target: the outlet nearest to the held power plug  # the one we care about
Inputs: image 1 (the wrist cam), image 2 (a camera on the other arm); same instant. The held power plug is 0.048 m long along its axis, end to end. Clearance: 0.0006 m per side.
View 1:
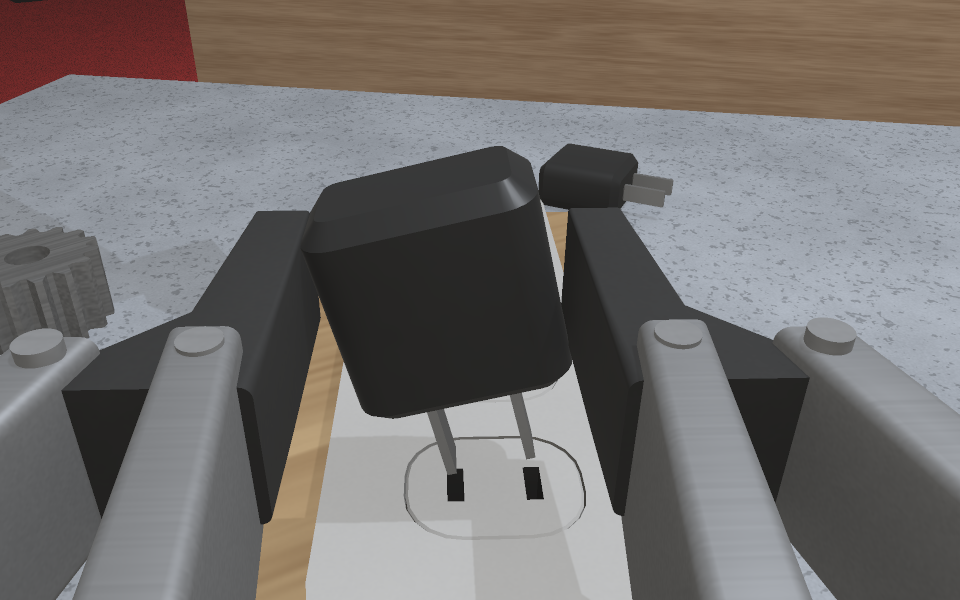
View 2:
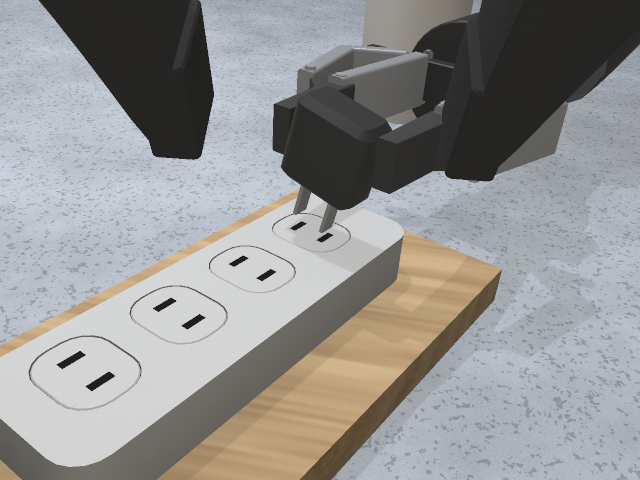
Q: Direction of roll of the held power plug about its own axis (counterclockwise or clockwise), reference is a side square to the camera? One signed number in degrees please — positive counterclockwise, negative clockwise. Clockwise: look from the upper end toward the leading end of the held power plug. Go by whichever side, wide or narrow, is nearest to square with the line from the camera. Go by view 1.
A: -7
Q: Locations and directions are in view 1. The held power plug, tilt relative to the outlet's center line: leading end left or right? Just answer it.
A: right
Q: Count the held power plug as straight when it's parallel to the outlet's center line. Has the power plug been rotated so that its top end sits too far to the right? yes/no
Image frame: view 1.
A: no
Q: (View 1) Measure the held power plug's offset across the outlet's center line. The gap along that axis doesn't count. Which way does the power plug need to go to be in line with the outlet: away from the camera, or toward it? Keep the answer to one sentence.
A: It needs to go toward the camera.
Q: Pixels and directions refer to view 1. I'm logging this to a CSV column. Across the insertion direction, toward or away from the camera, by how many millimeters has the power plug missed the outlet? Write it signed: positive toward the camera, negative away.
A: -0.9
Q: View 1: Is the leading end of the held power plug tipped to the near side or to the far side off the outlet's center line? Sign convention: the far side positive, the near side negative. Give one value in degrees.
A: +1
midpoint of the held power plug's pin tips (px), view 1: (490, 454)
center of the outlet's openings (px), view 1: (494, 483)
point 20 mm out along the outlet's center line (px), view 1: (497, 385)
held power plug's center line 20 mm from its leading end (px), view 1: (462, 355)
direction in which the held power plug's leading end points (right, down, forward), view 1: [0.22, 0.83, 0.50]
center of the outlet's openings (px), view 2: (311, 231)
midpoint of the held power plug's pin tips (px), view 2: (312, 220)
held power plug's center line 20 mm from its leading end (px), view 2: (325, 177)
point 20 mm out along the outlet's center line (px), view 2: (314, 184)
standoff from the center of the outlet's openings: 5.4 mm
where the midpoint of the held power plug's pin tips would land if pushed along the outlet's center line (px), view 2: (311, 233)
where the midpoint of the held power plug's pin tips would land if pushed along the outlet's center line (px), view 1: (490, 479)
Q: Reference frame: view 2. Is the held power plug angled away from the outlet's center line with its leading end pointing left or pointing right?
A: left
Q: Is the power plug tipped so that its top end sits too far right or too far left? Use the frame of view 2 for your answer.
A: right
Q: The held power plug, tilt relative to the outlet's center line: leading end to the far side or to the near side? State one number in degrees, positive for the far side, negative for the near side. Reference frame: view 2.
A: +8
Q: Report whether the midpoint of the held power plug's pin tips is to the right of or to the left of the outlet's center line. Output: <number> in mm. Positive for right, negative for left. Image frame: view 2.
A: -0.1
